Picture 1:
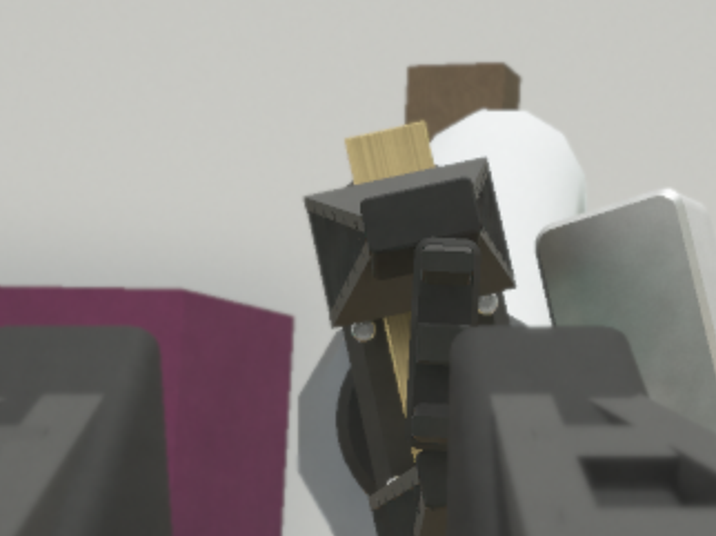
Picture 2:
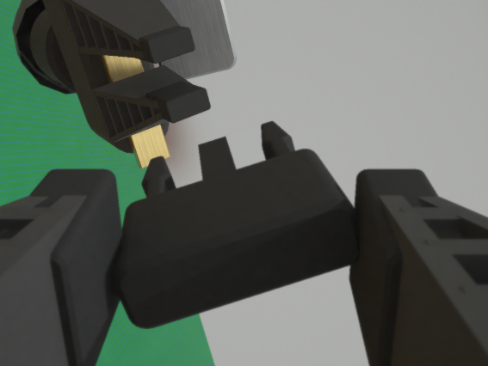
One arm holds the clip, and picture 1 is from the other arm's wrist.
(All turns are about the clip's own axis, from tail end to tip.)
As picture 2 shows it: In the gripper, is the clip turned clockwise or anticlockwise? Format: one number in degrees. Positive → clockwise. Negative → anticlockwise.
-16
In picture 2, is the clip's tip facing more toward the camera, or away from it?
Away
